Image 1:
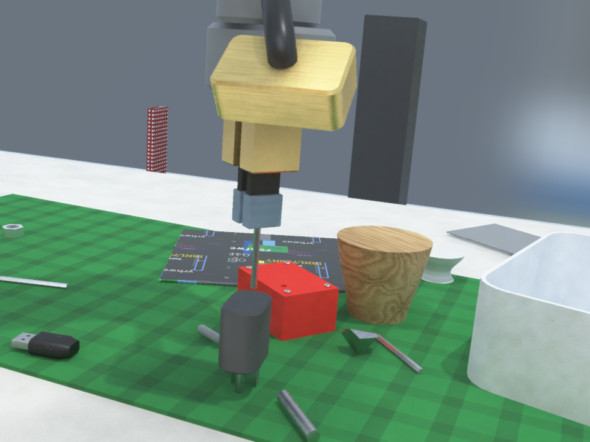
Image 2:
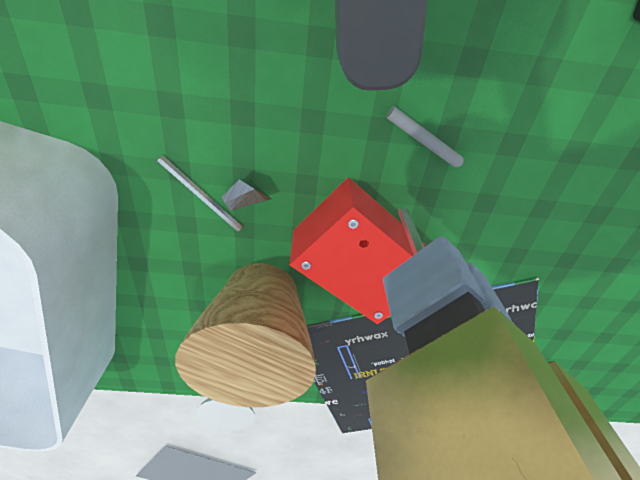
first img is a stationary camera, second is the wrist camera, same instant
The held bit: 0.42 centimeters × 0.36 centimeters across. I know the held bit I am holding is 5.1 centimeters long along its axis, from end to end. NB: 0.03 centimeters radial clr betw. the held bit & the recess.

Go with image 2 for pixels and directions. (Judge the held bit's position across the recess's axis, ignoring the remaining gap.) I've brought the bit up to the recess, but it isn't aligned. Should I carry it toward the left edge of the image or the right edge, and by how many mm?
The left edge, 20 mm

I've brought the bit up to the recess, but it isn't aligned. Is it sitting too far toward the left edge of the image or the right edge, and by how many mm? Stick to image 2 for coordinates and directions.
The right edge, 20 mm

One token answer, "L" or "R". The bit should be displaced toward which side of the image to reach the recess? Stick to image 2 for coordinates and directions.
L

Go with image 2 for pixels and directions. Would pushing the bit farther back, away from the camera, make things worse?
No

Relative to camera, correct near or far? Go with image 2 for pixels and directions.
Far

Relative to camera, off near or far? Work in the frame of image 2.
Near
